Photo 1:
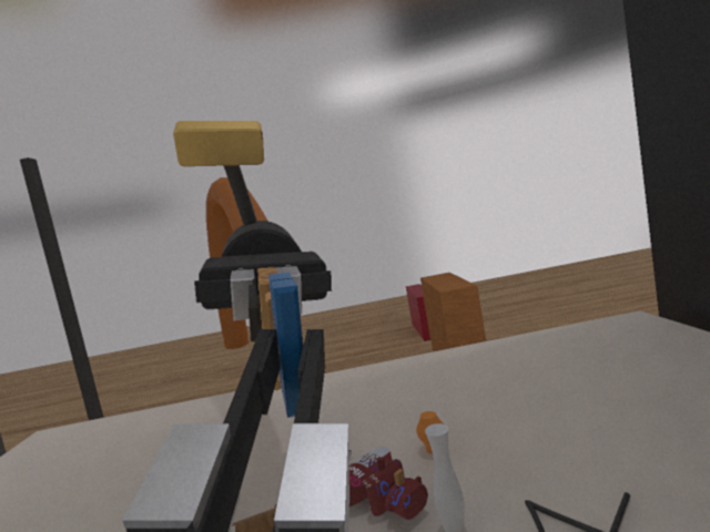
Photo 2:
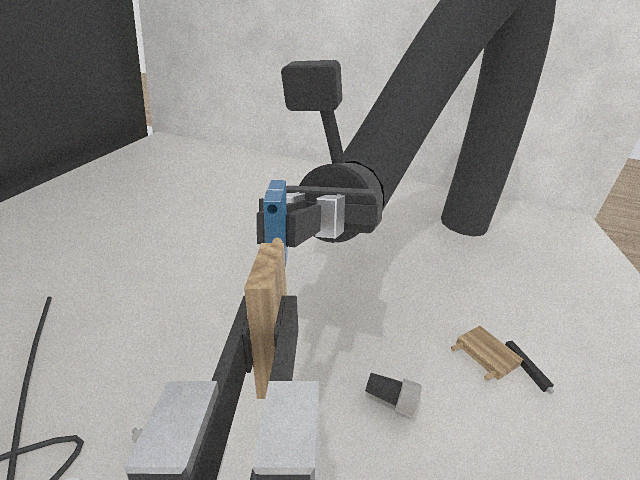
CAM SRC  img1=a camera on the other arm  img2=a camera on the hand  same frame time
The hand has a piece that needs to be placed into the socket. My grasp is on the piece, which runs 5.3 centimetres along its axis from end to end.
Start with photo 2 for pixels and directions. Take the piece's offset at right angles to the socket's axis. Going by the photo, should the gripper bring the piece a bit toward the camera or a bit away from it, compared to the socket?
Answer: A bit toward the camera, 10.6 mm.

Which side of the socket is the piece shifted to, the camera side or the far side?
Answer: The far side, 10.6 mm.

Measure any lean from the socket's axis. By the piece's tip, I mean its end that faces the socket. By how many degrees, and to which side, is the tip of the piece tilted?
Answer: 2° to the right

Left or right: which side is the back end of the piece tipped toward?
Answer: Left

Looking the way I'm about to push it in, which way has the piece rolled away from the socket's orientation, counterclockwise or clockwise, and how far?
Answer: Counterclockwise, 2°.

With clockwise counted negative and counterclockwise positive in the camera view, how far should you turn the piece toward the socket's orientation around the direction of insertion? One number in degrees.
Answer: -2°

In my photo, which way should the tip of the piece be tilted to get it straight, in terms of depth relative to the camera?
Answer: Toward the camera

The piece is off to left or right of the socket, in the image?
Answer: Right

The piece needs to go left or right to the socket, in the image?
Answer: Left

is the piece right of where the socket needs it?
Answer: yes
